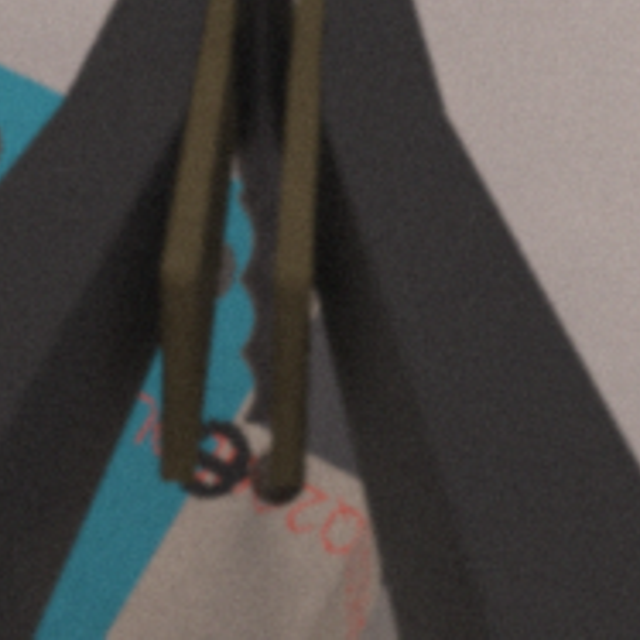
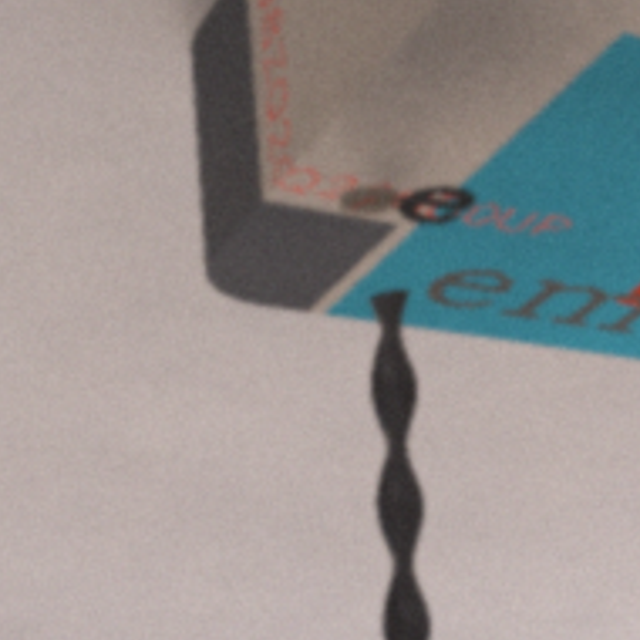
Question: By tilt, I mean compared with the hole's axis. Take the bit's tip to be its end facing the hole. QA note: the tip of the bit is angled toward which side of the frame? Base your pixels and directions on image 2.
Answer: Right
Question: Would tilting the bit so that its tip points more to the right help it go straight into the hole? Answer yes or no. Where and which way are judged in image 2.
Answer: no
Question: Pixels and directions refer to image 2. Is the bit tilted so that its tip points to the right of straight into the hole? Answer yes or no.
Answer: yes
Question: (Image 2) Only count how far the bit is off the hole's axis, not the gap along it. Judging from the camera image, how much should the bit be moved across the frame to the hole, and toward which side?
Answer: 1 mm toward the left
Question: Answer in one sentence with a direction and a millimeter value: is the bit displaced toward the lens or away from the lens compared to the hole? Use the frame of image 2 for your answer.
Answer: It is displaced 2 mm away from the lens.
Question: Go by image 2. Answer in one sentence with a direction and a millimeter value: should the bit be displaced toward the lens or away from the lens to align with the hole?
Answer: It should be displaced 2 mm toward the lens.
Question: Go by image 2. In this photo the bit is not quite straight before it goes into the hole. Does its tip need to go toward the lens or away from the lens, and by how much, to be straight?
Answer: Away from the lens, 6°
